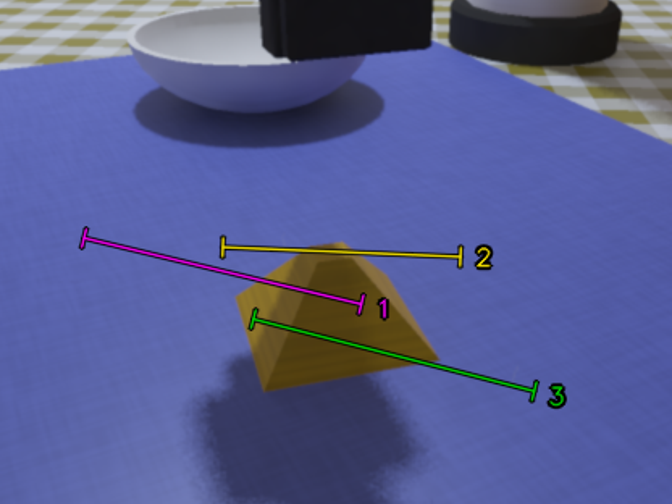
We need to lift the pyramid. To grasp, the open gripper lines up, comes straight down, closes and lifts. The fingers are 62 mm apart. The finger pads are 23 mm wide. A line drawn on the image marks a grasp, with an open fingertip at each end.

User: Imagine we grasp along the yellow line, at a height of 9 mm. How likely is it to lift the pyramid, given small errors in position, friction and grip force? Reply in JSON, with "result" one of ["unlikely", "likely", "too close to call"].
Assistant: {"result": "unlikely"}
